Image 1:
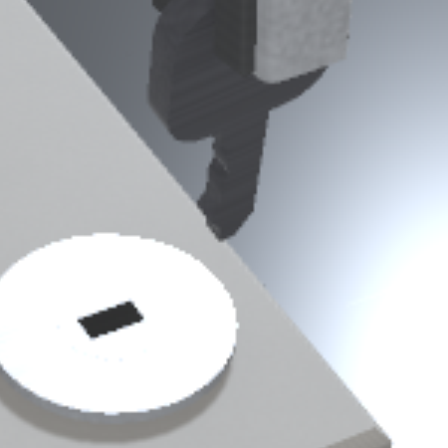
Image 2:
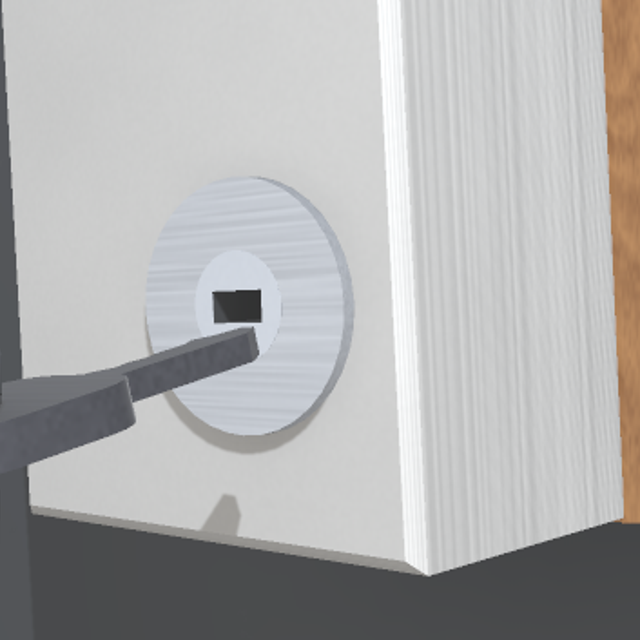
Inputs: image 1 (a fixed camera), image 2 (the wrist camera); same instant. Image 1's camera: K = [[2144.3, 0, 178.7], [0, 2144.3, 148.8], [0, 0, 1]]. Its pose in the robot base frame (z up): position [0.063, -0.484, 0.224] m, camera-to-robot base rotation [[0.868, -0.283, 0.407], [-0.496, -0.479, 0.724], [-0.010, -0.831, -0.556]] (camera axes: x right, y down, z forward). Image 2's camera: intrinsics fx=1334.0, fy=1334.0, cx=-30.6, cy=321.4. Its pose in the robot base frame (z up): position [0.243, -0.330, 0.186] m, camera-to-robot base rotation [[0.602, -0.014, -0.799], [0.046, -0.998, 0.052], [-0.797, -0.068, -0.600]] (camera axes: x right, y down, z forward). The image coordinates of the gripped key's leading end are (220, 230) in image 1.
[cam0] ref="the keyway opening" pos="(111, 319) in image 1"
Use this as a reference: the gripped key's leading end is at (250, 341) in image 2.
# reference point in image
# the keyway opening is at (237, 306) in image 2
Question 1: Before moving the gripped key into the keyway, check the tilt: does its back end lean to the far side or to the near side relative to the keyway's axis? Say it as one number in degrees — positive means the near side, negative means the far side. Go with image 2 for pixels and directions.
-5
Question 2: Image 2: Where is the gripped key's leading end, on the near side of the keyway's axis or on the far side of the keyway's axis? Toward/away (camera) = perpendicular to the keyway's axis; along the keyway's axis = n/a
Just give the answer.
Near side
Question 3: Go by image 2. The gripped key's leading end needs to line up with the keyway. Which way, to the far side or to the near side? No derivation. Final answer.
Far side
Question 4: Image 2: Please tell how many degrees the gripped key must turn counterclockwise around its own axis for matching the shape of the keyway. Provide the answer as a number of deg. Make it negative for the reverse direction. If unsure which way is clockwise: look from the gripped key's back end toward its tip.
-3
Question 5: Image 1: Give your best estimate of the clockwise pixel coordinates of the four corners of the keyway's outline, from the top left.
(76, 319), (130, 300), (145, 320), (91, 340)
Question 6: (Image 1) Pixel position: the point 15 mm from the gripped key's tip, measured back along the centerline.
(232, 140)
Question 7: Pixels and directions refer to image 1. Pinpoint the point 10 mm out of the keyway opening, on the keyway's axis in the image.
(114, 252)
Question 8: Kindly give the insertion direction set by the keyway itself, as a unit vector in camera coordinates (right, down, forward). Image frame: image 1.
[-0.05, 0.76, 0.65]
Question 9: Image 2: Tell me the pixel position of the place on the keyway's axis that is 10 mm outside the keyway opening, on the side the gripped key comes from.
(170, 312)
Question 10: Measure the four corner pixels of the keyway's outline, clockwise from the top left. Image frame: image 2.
(212, 291), (260, 289), (262, 322), (214, 323)
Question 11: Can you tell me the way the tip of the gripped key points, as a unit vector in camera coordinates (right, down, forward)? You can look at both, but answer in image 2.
[0.82, -0.23, 0.53]
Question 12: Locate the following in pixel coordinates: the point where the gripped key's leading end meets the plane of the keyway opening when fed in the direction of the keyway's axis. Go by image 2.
(324, 333)
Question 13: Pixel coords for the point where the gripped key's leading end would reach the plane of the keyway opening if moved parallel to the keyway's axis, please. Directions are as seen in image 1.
(213, 304)
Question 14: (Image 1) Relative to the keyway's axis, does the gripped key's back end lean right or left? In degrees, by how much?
1° right
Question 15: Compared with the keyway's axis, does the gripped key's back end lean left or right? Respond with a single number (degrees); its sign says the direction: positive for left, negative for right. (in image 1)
-1
